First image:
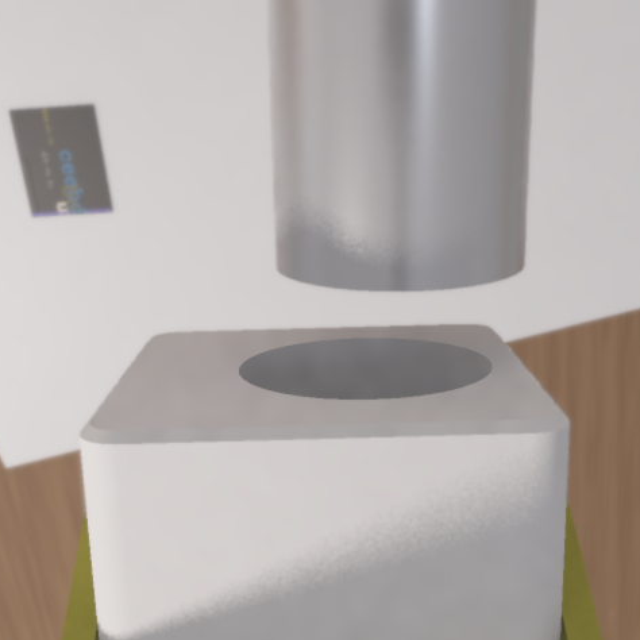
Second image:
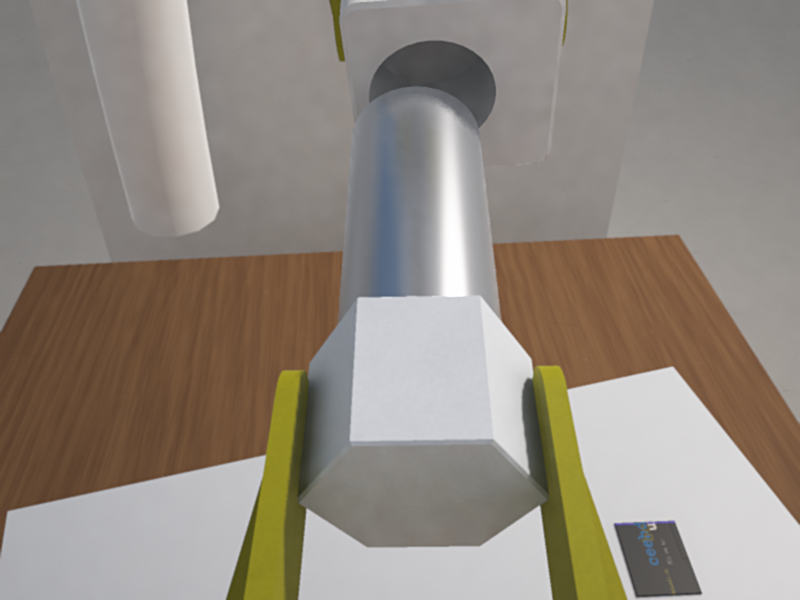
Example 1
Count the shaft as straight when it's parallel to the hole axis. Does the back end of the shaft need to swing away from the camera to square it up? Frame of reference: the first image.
Yes
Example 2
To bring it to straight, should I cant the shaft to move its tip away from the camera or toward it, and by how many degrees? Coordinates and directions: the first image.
Tip toward the camera, 4°
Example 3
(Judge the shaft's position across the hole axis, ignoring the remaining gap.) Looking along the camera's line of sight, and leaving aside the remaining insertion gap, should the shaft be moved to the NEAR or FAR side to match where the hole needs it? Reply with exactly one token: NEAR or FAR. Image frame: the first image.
NEAR
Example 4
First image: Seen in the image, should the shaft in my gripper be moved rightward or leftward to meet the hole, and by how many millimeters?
Leftward, 4 mm
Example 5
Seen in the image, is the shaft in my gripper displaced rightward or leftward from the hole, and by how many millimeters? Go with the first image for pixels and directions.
Rightward, 4 mm
